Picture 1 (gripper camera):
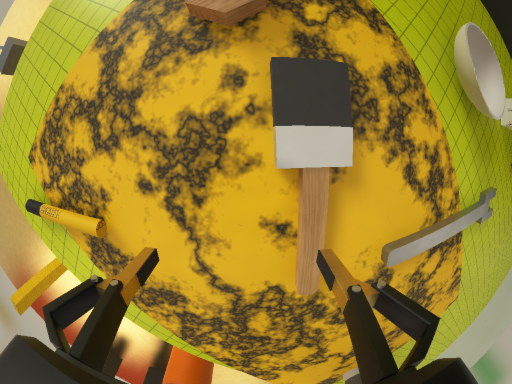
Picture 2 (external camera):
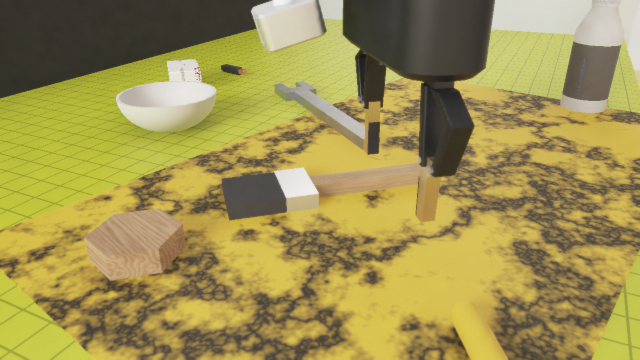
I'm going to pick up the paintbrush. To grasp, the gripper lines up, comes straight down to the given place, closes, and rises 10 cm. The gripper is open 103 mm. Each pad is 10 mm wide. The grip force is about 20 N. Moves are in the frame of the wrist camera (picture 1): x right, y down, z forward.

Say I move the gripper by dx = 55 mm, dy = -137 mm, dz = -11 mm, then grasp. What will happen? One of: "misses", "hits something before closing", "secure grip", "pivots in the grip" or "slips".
misses

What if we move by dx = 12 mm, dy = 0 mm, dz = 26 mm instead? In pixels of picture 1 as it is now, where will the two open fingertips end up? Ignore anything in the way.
(187, 245) and (322, 244)

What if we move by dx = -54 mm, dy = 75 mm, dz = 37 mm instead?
(138, 306) and (238, 319)
